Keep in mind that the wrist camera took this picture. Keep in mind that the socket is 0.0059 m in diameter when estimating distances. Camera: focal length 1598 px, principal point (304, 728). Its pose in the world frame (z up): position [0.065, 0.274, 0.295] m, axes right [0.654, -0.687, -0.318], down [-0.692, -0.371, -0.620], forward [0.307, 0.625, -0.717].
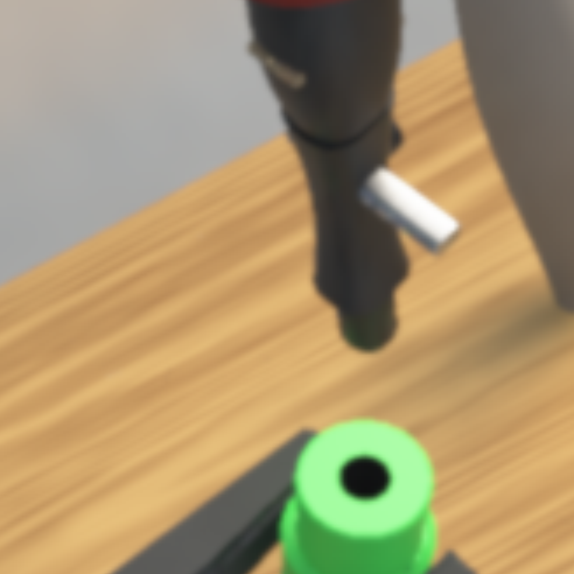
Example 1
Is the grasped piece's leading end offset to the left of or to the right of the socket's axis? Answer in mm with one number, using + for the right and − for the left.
-1.0
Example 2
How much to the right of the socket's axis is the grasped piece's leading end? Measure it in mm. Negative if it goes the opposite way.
-1.0
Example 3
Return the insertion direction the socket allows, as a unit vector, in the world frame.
[0.00, 0.45, -0.89]
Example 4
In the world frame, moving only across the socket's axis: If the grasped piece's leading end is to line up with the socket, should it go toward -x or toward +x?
+x
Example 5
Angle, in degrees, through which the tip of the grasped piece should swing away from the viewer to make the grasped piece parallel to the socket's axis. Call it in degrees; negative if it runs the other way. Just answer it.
-5
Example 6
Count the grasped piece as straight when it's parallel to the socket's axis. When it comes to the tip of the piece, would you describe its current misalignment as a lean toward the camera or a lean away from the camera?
Away
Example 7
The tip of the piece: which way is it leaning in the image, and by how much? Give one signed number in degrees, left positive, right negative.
-7°
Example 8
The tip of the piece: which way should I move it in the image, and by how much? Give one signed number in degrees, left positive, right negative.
7°
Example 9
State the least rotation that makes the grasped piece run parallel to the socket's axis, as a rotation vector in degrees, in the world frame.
[3, 8, 4]
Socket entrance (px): (364, 477)
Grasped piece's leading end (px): (369, 334)
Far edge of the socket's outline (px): (367, 454)
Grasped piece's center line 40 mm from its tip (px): (326, 19)
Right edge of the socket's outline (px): (391, 480)
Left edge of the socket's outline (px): (338, 475)
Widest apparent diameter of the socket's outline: 54 px
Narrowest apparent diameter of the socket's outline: 46 px
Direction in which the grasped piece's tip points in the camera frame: [0.11, 0.31, 0.94]
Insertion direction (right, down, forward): [-0.02, 0.39, 0.92]
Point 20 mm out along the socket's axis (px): (376, 367)
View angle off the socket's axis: 32°
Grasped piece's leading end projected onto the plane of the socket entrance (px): (355, 487)
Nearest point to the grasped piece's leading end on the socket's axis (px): (381, 323)
